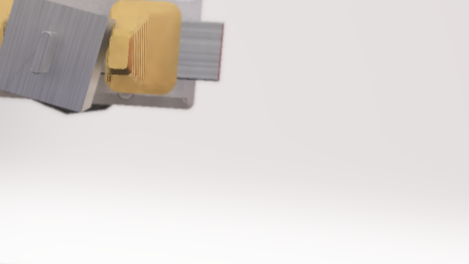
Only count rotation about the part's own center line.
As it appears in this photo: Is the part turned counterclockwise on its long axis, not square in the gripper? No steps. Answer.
no
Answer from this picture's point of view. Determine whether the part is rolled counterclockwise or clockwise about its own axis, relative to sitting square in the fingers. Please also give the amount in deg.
clockwise, 12 deg
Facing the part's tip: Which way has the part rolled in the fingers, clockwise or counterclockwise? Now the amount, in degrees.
clockwise, 12 deg
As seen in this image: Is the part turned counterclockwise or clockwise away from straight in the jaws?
clockwise
